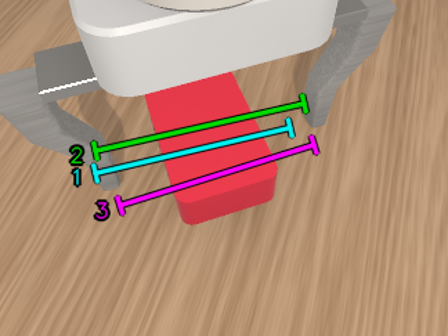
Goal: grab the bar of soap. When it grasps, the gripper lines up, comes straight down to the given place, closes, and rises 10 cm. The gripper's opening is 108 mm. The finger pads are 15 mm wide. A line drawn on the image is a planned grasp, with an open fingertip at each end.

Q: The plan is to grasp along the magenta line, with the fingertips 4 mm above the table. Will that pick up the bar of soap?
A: Yes
